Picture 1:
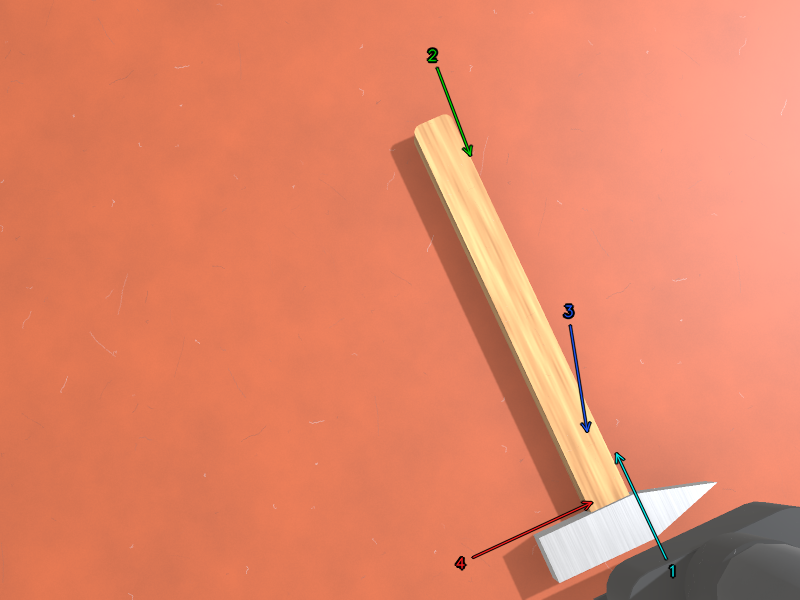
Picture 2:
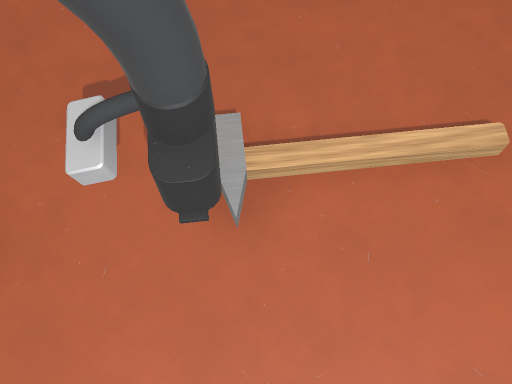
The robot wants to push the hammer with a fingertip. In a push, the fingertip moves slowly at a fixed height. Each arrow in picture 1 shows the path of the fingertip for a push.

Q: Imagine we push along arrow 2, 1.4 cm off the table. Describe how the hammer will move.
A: It slides along with almost no turn.
